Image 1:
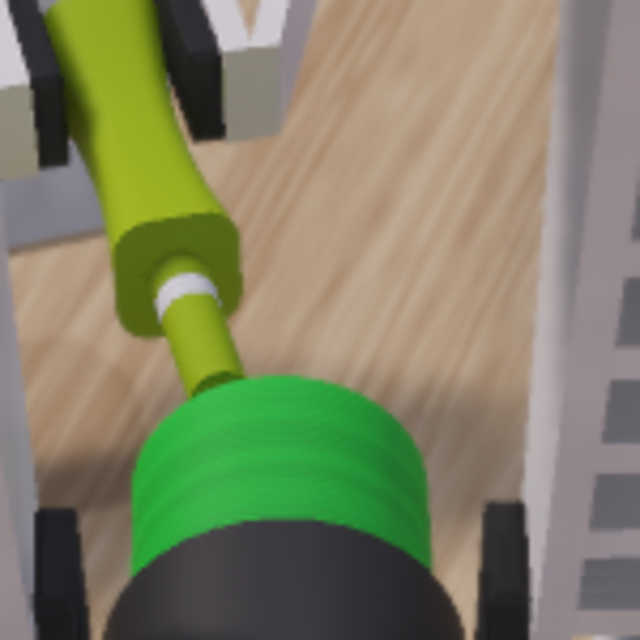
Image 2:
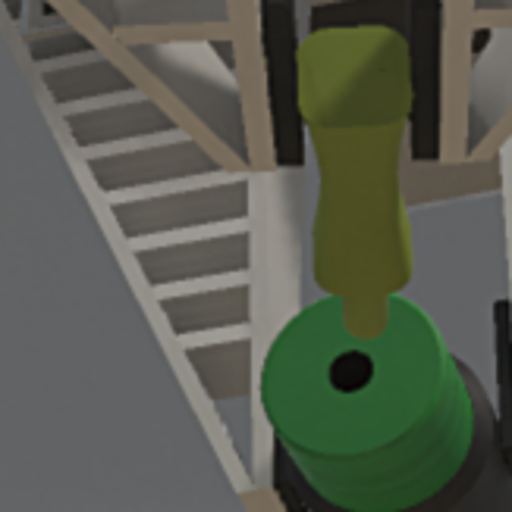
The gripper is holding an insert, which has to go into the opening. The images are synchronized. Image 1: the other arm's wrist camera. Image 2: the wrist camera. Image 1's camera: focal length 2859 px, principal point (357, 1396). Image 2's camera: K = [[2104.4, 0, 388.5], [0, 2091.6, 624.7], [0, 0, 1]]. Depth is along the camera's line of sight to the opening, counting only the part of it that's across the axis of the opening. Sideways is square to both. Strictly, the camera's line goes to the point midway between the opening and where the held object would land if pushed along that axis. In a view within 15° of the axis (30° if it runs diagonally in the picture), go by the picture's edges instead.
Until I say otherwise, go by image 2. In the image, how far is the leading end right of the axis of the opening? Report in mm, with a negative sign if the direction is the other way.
3.1
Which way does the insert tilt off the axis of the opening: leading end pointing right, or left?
left
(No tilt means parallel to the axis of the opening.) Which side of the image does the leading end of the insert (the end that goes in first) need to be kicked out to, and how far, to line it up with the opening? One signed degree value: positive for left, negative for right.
-13°
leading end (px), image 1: (220, 396)
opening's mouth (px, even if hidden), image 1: (280, 491)
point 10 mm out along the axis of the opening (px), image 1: (277, 369)
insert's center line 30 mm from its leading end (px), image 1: (105, 68)
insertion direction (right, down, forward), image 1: [0.03, 0.86, -0.51]
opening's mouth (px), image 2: (351, 371)
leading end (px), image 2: (365, 320)
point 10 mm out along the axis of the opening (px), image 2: (318, 314)
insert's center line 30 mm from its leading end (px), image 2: (354, 90)
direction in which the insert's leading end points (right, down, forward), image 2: [0.01, 0.39, 0.92]
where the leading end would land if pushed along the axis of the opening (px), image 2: (388, 364)
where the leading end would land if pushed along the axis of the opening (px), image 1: (220, 491)
